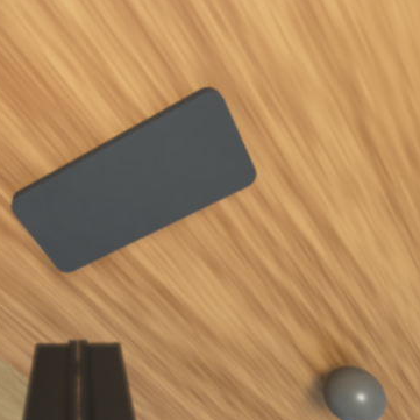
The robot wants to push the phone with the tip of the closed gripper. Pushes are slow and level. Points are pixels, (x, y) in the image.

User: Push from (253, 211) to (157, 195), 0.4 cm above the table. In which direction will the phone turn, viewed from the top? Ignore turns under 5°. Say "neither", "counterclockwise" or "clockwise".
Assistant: counterclockwise
